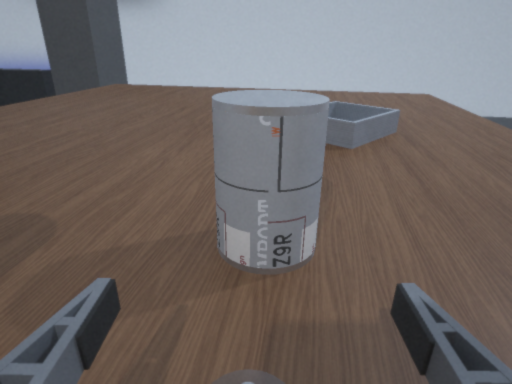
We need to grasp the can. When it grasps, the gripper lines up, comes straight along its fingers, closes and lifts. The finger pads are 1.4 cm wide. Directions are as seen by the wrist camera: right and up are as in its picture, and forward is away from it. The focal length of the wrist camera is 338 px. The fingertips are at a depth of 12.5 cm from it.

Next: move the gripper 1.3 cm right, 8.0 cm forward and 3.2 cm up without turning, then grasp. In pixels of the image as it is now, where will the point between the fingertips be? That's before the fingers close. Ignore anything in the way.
[277, 202]

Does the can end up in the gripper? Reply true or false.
false

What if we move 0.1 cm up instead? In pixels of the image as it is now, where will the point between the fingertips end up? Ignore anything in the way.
[255, 294]

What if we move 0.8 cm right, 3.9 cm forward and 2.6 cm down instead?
[271, 325]
